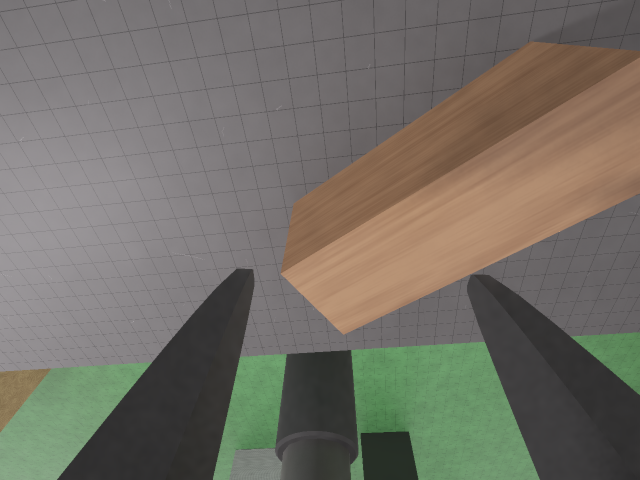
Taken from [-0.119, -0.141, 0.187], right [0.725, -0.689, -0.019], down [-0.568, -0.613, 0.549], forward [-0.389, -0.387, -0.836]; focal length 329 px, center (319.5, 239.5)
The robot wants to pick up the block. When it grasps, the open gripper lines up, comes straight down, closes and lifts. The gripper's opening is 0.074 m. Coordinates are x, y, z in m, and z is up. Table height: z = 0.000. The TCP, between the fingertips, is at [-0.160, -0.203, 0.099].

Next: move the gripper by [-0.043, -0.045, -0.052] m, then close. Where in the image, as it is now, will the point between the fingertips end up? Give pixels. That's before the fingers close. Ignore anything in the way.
[345, 302]

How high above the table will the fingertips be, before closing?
0.047 m

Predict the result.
A finger catches its edge, and pushes it aside.
